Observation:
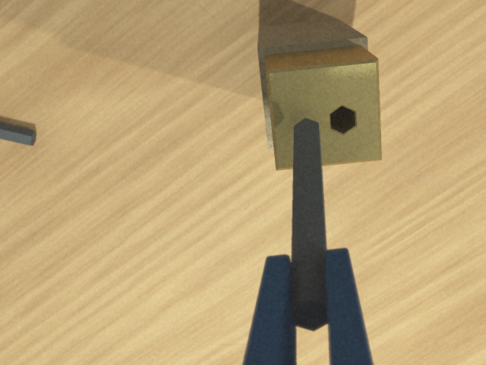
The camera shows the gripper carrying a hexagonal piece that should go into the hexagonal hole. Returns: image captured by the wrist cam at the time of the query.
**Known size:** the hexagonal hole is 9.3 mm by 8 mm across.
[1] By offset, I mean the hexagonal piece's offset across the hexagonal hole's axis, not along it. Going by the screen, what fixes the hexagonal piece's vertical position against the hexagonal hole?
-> Bring it higher
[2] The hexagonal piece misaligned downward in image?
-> Yes
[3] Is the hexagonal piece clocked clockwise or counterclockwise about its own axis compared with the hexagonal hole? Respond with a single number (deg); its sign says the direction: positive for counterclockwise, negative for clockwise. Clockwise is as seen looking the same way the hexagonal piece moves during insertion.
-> 4
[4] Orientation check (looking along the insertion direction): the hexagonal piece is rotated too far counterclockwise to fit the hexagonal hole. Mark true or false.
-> True
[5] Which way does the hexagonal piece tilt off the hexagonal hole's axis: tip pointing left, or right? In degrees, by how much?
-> right, 3°
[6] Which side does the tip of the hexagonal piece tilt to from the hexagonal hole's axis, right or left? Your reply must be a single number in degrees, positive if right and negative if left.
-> 3
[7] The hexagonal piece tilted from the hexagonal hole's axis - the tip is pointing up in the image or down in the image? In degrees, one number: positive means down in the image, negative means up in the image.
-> -13
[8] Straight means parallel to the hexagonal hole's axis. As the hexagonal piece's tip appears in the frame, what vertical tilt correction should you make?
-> Tip tilted down
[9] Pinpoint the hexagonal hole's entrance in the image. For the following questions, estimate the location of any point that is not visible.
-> x=342, y=120
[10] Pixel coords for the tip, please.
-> x=307, y=130
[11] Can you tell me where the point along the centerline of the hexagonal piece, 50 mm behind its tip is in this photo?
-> x=309, y=223
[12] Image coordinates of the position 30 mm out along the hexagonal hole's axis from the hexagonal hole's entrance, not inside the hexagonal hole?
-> x=356, y=144
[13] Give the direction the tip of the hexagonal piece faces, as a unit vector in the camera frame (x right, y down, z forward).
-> [0.03, -0.57, 0.82]
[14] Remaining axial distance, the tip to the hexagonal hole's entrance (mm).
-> Can't tell exactly when looking along the axis: roughly 0 to 19 mm. A look from the side would settle it.
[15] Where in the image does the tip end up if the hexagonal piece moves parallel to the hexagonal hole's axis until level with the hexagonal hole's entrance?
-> x=305, y=123
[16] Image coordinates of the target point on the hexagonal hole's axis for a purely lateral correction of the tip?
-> x=346, y=127
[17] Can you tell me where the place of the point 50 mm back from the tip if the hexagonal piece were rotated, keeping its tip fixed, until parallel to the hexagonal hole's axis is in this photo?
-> x=321, y=182
